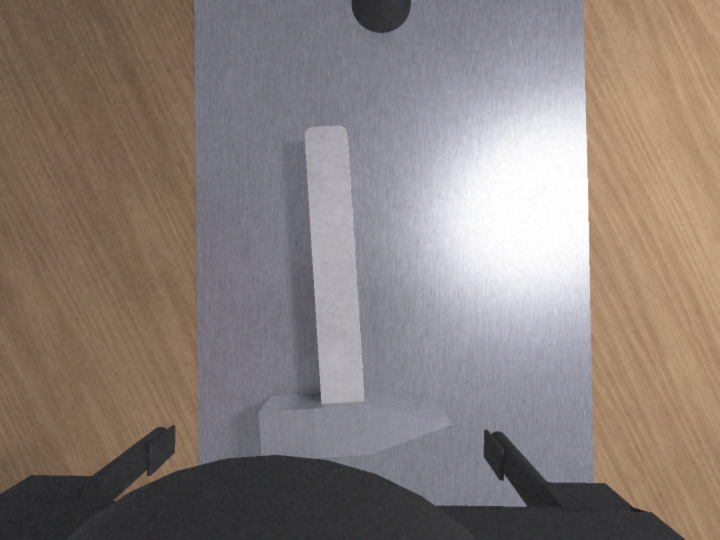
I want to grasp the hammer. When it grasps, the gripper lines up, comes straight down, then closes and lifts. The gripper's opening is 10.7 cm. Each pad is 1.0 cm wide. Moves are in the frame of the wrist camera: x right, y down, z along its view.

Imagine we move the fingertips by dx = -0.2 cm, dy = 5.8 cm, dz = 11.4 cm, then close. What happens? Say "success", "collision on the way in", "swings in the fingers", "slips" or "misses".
slips

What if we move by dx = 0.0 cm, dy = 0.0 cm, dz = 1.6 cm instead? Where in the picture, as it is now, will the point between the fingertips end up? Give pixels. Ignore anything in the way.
(332, 421)
